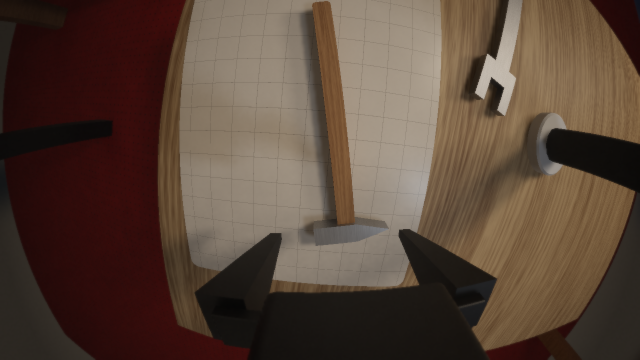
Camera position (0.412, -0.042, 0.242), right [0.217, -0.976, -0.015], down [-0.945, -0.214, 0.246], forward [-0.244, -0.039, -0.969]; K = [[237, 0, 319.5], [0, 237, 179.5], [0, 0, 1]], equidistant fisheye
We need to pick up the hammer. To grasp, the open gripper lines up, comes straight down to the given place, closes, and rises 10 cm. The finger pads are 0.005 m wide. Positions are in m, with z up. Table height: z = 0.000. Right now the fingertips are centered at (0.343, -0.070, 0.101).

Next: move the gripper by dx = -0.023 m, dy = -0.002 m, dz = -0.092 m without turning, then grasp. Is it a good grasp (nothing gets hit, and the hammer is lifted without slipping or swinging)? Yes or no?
Yes
